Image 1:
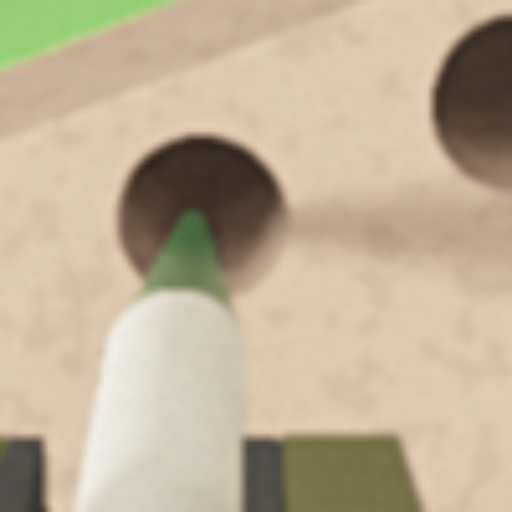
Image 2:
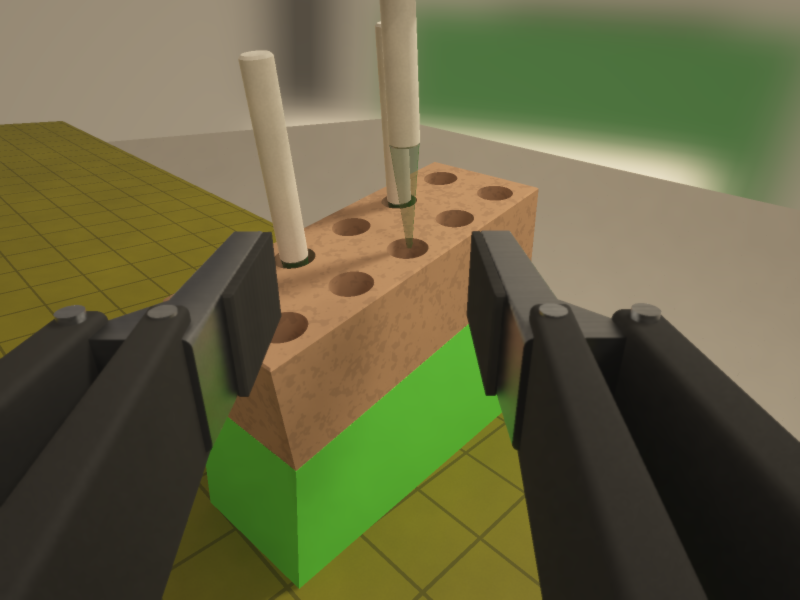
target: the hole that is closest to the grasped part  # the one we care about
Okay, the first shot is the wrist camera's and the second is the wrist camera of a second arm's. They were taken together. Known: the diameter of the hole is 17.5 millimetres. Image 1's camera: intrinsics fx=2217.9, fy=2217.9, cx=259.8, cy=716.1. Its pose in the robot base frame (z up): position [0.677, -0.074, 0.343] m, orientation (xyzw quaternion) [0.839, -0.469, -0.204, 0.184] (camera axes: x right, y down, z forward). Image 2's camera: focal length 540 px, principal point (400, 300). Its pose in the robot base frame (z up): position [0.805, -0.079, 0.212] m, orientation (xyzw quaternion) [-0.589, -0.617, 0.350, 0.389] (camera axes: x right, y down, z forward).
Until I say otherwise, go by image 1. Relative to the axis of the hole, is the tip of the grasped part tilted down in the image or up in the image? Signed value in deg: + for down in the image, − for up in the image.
0
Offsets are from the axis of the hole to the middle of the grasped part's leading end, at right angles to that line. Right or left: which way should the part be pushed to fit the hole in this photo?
It should be pushed to the right.
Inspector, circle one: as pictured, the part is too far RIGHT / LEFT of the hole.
Left
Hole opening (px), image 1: (202, 221)
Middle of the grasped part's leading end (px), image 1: (193, 222)
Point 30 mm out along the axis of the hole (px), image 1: (195, 305)
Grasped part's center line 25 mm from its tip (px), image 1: (185, 292)
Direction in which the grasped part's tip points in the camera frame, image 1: [0.00, -0.45, 0.89]
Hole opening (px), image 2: (407, 248)
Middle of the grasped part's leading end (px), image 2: (409, 247)
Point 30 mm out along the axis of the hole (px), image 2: (404, 180)
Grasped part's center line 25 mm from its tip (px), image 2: (406, 191)
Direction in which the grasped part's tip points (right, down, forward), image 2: [0.05, 0.82, 0.57]
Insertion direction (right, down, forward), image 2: [0.05, 0.82, 0.57]
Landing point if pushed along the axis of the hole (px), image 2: (409, 247)
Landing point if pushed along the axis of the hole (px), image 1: (193, 221)
